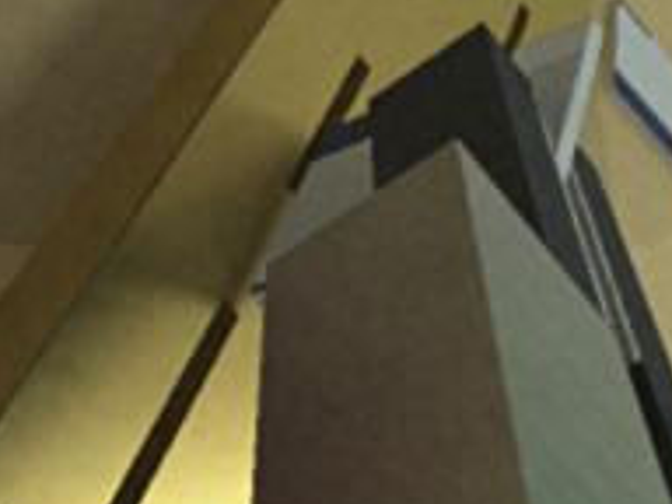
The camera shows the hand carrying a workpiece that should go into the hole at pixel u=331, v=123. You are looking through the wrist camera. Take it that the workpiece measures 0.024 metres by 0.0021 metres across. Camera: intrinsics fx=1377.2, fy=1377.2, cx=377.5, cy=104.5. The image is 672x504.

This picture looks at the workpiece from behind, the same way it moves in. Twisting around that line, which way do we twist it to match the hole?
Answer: Clockwise.
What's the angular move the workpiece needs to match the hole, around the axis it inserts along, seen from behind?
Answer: 3 degrees clockwise
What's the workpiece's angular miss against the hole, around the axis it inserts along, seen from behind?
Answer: 3 degrees counterclockwise
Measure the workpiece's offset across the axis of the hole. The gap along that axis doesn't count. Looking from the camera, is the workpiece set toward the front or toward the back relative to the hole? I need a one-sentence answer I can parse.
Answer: It is set toward the front.
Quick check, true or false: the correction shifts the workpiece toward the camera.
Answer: False
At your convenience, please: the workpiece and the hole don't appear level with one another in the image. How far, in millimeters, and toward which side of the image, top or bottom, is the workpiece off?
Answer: Toward the bottom, 7.1 mm
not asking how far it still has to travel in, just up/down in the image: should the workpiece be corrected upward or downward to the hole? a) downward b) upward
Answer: b
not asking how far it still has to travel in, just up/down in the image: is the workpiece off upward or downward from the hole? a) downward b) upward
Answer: a
